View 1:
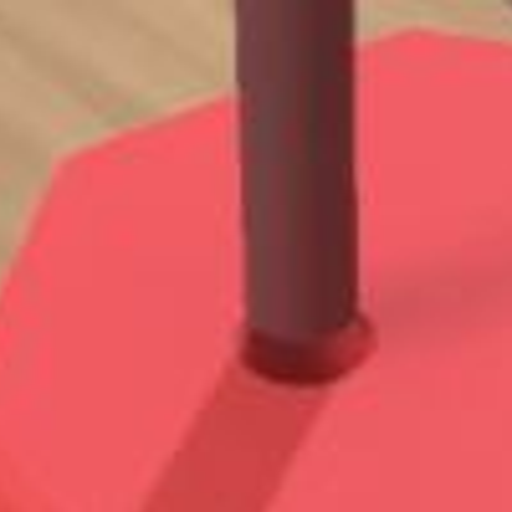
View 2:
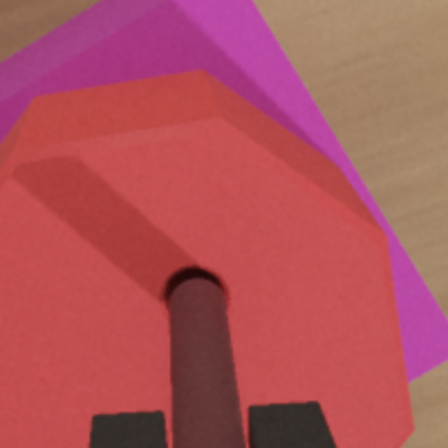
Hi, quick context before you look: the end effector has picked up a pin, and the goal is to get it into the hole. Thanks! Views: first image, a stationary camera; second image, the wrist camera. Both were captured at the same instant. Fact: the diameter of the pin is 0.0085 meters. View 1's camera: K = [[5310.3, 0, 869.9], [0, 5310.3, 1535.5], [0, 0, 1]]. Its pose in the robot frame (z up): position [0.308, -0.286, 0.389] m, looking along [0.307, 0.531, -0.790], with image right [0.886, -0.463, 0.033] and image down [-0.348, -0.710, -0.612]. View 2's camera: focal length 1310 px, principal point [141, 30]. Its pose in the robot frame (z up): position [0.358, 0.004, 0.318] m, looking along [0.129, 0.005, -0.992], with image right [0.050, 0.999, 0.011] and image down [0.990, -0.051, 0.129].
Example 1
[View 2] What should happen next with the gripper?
It's lined up and straight, so slide it straight in.
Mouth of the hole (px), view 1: [305, 340]
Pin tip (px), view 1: [301, 304]
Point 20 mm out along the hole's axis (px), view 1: [291, 121]
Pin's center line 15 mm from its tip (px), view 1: [297, 141]
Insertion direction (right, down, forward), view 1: [-0.03, 0.61, 0.79]
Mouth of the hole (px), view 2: [194, 299]
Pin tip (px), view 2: [197, 306]
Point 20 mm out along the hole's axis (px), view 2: [202, 347]
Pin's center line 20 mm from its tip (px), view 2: [202, 360]
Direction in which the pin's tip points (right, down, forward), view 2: [0.01, -0.15, 0.99]
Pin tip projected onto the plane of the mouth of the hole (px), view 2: [196, 298]
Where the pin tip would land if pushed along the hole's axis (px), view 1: [303, 338]
